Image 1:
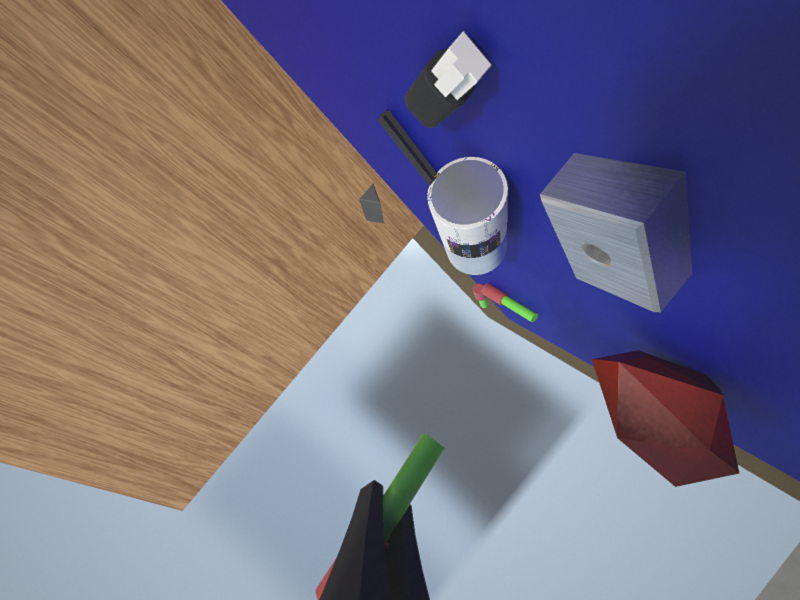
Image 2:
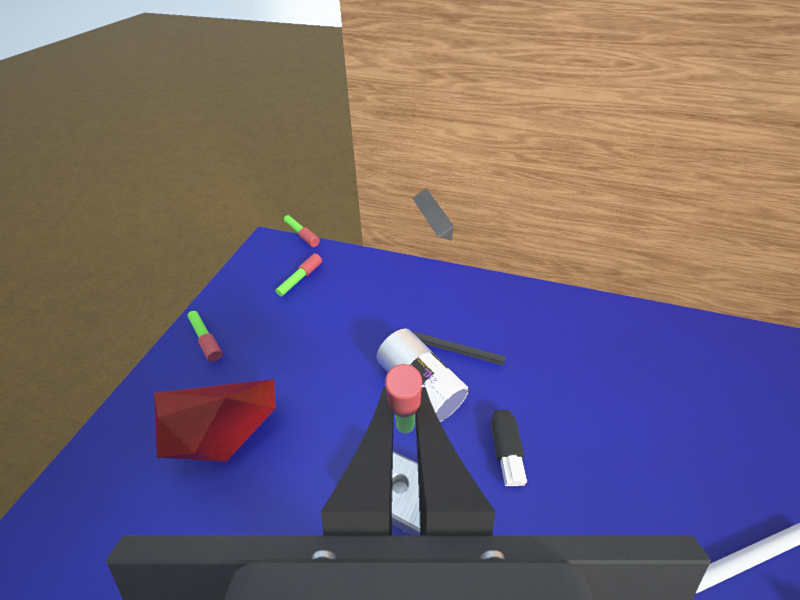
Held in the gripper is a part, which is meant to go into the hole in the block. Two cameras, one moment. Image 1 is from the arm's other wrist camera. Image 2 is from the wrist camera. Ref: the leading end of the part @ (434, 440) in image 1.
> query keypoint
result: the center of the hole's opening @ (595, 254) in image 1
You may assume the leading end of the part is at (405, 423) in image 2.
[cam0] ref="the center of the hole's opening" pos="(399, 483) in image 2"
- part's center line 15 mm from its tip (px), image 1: (406, 483)
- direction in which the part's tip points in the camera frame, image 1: [0.57, -0.79, 0.21]
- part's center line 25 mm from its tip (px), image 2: (404, 406)
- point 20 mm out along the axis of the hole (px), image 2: (399, 470)
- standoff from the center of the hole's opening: 78 mm
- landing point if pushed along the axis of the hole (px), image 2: (404, 484)
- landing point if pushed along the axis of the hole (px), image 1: (591, 248)
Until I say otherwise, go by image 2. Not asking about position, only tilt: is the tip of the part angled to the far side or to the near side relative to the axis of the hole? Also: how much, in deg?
11° to the far side
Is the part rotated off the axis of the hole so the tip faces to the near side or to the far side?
far side
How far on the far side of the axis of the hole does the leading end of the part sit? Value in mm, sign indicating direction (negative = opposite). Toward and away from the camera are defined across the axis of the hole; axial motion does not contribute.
-1
